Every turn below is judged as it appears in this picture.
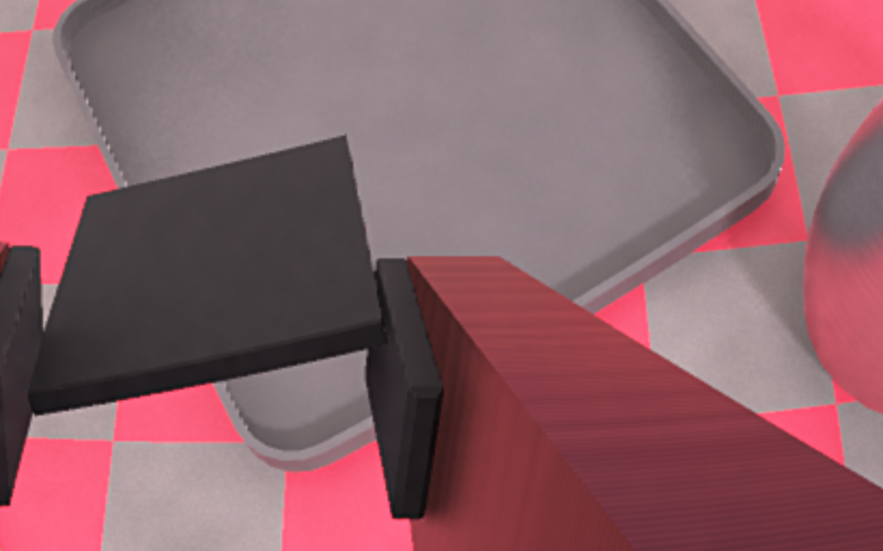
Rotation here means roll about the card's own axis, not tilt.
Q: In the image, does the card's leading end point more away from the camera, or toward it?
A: away
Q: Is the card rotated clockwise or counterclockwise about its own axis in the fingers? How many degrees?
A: 17.0 degrees counterclockwise
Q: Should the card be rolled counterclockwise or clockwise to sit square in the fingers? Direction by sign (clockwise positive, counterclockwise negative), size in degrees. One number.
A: 17.0
